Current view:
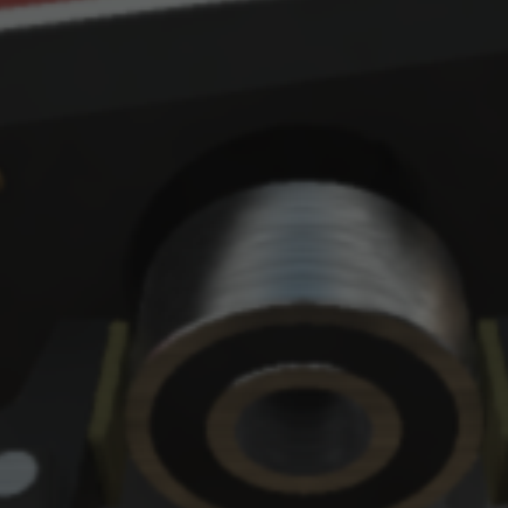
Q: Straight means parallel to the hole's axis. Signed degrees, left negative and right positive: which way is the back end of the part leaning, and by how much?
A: -14°
